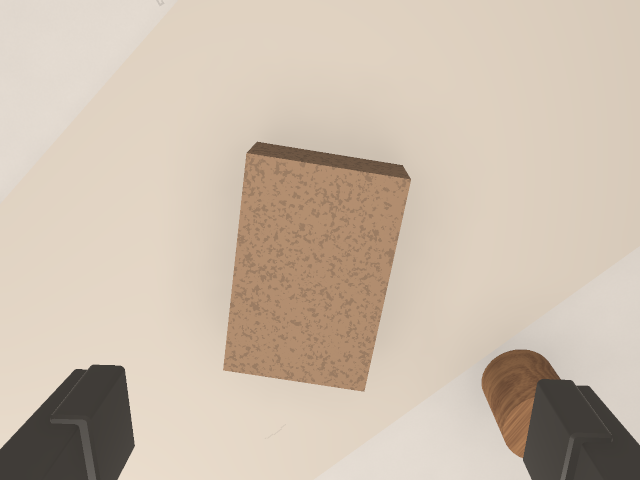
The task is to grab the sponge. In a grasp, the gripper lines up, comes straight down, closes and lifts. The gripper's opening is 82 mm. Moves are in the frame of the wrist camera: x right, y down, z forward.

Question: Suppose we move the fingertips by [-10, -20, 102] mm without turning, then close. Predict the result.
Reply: It's held firmly, and lifts cleanly.
